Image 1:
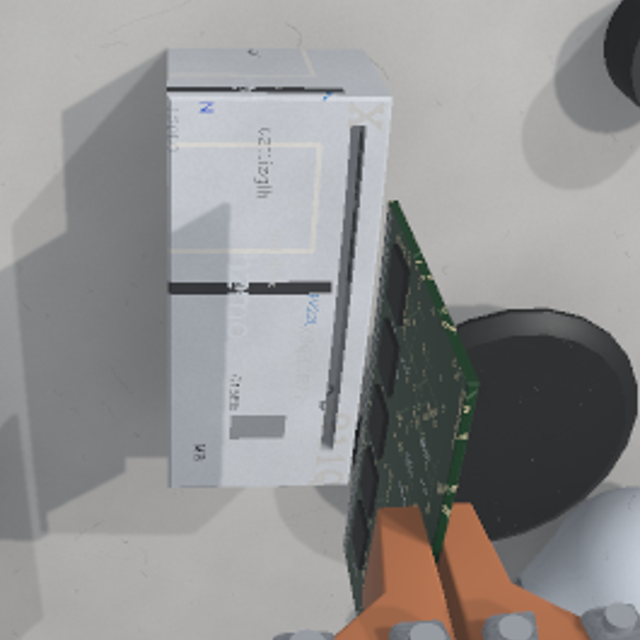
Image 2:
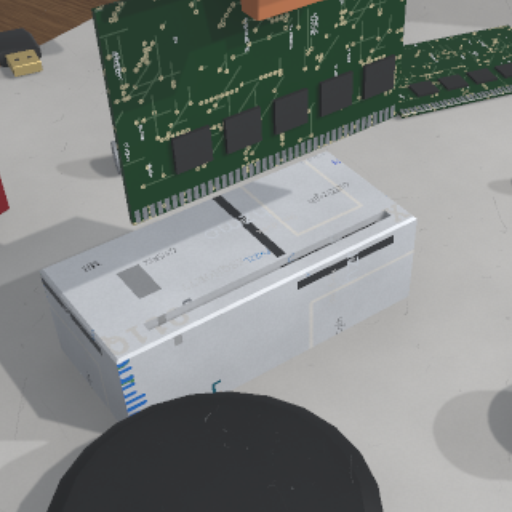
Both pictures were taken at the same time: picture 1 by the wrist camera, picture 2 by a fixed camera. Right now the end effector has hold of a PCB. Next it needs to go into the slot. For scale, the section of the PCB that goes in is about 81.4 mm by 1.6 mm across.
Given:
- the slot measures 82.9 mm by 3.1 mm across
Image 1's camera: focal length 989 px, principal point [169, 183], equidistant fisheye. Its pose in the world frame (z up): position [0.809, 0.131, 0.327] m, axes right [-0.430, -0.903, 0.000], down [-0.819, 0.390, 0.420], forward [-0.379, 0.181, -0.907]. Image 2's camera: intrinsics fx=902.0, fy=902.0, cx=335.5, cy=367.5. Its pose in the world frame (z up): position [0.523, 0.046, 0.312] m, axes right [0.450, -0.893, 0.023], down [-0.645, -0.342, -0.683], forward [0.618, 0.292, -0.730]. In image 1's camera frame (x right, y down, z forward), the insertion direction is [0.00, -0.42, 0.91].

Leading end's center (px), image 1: [369, 393]
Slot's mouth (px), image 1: [342, 303]
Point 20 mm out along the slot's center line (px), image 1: [357, 356]
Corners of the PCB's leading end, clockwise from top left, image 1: [387, 209], [396, 209], [351, 537], [343, 537]
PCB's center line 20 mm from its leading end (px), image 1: [387, 462]
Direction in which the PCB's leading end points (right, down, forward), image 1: [0.00, -0.42, 0.91]
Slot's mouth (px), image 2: [275, 266]
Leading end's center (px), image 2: [273, 165]
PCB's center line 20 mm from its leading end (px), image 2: [271, 95]
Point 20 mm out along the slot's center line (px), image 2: [273, 208]
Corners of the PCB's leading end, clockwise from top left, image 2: [137, 220], [388, 116], [392, 118], [140, 223]
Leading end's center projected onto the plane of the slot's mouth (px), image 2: [277, 265]
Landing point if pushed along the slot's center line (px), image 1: [342, 301]
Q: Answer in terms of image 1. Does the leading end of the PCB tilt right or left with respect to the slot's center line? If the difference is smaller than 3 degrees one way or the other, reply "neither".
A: neither
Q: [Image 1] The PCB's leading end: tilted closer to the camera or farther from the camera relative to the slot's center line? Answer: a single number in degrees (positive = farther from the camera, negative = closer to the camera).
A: 0
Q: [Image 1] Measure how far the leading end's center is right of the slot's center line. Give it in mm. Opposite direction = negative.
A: 0
